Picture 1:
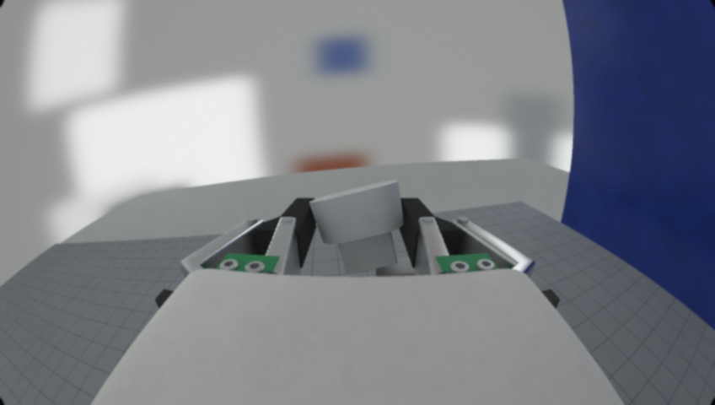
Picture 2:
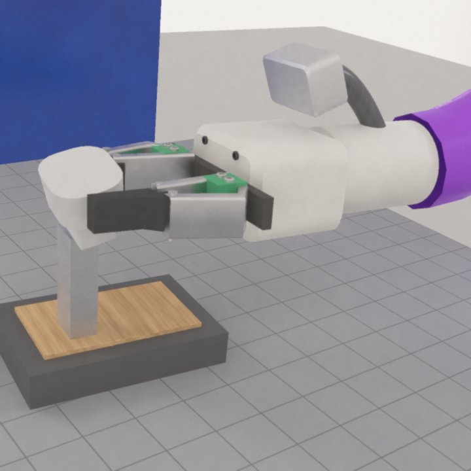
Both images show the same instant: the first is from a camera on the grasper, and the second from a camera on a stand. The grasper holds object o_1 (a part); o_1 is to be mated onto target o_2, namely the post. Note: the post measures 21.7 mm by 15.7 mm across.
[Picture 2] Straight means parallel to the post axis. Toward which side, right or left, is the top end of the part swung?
left
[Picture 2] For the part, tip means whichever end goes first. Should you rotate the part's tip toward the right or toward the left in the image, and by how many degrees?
Toward the left, 8.3°
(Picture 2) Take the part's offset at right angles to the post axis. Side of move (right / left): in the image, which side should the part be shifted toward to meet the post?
Left
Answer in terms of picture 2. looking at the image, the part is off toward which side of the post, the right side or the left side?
the right side
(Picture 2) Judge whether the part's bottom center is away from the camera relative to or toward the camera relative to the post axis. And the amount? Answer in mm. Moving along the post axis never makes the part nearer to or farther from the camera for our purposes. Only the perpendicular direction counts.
toward, 11.4 mm
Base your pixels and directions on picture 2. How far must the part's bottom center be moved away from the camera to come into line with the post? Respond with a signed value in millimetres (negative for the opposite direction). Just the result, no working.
11.4
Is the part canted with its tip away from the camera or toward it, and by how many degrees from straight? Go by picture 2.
Tip away from the camera, 14.1°
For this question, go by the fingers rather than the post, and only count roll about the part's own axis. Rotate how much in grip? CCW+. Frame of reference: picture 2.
+2.0°
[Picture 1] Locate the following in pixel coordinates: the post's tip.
(395, 265)
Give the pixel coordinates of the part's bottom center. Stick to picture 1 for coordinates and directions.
(371, 262)
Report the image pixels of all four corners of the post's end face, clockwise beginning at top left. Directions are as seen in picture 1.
(374, 259), (412, 256), (418, 272), (376, 275)
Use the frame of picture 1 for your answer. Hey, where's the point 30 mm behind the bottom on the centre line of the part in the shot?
(357, 206)
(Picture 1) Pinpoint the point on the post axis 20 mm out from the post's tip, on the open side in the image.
(395, 232)
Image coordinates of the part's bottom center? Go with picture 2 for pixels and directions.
(90, 231)
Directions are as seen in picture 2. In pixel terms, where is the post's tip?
(77, 229)
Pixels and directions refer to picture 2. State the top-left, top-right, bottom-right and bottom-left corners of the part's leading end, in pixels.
(63, 224), (98, 212), (117, 238), (81, 250)
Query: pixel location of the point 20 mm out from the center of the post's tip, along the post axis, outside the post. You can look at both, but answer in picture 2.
(78, 194)
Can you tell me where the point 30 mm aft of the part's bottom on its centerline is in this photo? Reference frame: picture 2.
(82, 184)
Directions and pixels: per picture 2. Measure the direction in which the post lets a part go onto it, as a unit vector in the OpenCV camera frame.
[-0.09, 0.91, 0.40]
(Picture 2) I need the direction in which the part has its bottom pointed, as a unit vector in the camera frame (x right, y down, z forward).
[0.02, 0.78, 0.63]
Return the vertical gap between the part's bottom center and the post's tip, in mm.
4.3 mm
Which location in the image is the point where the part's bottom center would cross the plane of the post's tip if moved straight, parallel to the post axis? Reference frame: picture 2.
(90, 238)
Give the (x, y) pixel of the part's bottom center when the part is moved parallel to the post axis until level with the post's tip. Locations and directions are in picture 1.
(371, 269)
